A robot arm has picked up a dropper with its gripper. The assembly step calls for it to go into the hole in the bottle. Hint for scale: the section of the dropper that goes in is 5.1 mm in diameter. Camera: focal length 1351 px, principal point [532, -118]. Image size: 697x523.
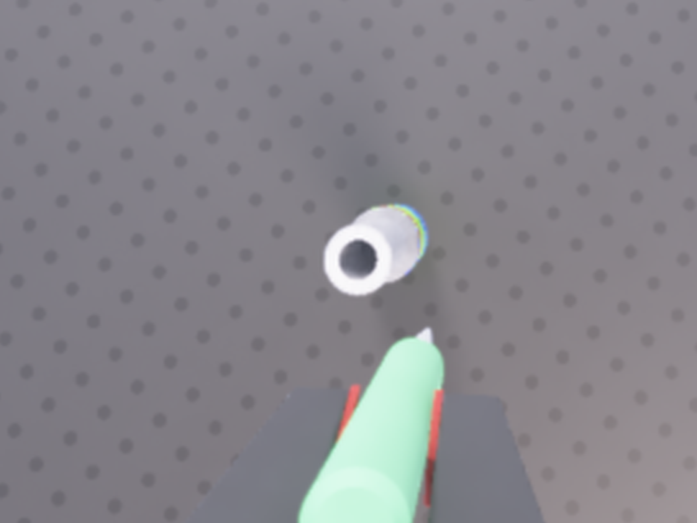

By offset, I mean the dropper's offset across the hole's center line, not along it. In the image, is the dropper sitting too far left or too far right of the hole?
Right
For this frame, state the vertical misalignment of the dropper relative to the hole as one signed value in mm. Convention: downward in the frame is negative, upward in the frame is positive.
-11 mm
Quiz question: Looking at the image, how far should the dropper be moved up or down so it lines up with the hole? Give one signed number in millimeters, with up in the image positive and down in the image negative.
+11 mm
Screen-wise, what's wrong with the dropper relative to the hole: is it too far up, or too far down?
It's too far down on the screen.
